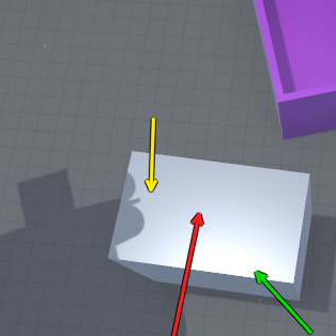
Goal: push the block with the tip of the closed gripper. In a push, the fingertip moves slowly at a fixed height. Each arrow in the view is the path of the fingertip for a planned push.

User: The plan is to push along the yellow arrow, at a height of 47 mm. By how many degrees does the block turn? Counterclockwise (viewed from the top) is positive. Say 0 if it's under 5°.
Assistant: 22
